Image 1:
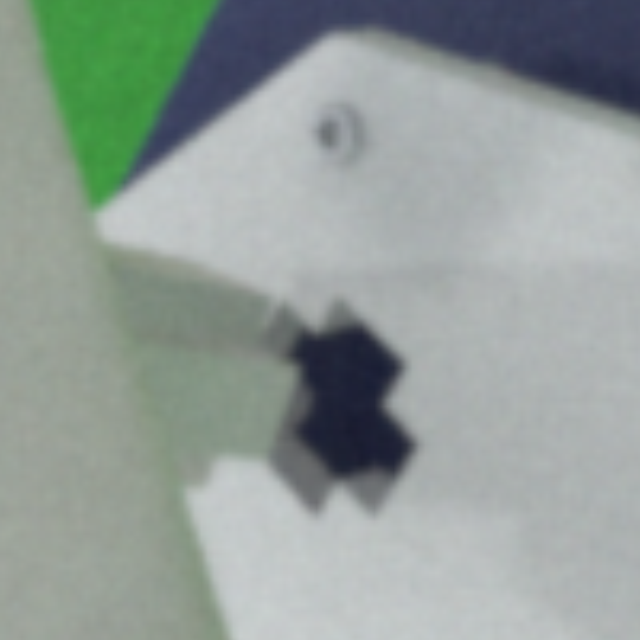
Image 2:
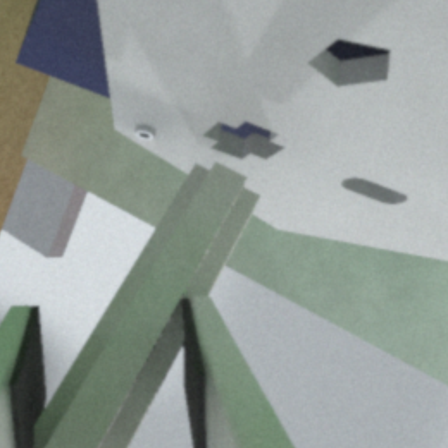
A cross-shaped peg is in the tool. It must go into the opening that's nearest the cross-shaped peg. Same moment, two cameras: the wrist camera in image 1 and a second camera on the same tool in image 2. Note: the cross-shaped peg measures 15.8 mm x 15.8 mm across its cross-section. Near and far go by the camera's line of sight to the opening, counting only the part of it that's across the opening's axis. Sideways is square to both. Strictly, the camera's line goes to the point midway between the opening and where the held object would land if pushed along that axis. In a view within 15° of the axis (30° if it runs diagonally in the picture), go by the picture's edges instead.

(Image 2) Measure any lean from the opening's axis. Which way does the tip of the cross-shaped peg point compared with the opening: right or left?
Right

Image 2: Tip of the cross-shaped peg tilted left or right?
Right

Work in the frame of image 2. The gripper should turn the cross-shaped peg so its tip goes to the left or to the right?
So the tip goes to the left.

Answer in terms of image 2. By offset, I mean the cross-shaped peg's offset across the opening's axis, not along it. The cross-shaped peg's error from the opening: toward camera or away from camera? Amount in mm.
Away from camera, 5.9 mm.

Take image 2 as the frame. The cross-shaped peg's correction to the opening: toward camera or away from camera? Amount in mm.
Toward camera, 5.9 mm.

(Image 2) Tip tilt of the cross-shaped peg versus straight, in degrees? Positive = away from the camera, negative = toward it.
+10°

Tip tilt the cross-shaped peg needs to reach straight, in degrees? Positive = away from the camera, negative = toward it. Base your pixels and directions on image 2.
-10°

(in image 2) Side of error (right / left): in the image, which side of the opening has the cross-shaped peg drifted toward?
Left

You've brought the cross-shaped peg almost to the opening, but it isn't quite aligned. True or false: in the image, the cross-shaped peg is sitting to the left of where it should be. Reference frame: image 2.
True

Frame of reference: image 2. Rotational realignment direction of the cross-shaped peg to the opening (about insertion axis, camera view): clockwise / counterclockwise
clockwise

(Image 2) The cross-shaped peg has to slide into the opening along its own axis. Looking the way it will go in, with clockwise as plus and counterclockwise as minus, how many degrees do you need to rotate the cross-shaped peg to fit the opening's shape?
+20°

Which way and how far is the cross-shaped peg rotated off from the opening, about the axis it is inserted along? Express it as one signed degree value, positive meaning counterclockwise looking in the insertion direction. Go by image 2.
+20°
